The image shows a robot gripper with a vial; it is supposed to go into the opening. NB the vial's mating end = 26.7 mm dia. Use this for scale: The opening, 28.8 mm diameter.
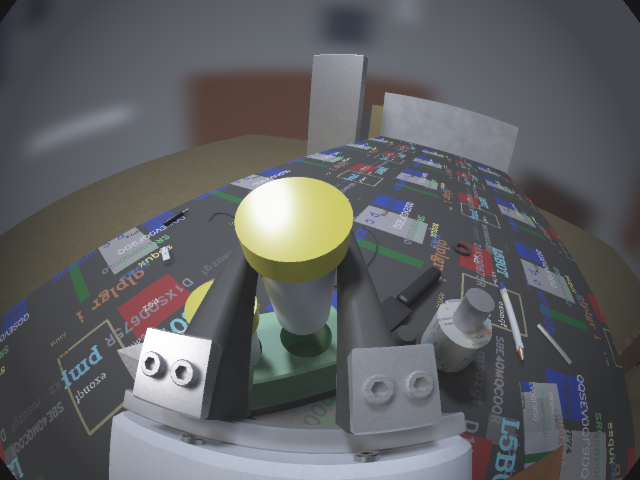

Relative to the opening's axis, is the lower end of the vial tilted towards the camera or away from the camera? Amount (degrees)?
18 deg away
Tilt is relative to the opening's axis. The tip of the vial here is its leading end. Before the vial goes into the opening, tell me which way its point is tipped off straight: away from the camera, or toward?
Away
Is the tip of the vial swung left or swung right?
It's swung right.
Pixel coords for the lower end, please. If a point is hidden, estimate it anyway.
(302, 310)
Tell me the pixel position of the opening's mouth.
(306, 335)
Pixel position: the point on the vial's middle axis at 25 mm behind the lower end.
(300, 286)
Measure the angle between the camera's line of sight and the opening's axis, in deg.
34
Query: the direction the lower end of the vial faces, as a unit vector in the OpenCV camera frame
[-0.02, 0.63, 0.77]
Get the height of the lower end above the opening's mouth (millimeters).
21
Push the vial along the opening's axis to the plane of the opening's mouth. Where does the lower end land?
(302, 333)
